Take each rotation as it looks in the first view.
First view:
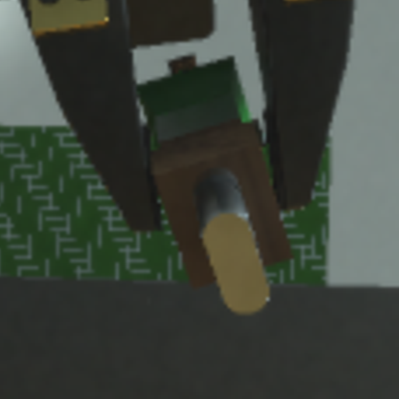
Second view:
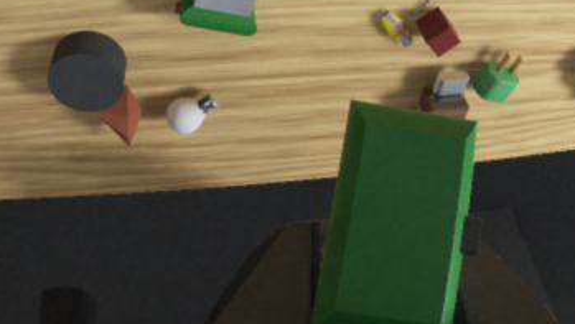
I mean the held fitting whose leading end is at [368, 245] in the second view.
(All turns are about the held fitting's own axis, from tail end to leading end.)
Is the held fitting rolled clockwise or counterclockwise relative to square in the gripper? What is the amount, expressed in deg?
Counterclockwise, 10 degrees
